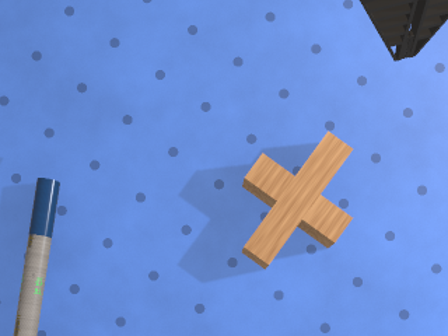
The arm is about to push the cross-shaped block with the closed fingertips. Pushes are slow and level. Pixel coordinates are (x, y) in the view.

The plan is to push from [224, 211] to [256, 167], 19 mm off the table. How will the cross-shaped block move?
It slides, and turns clockwise by about 25° (seen from above).
